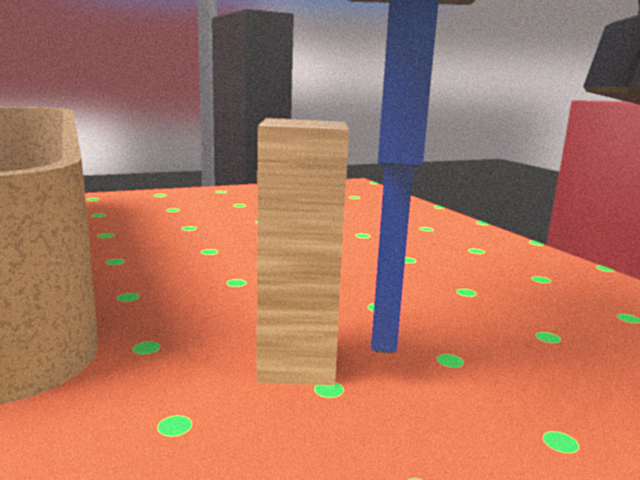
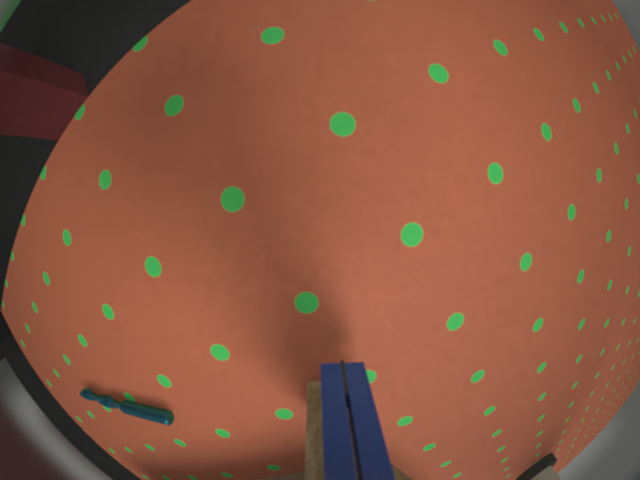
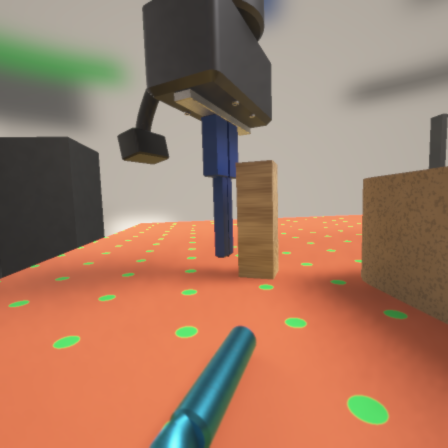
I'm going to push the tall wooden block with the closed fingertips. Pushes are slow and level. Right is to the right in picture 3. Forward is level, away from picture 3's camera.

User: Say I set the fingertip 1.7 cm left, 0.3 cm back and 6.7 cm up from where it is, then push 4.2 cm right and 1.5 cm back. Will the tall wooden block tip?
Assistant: Yes.
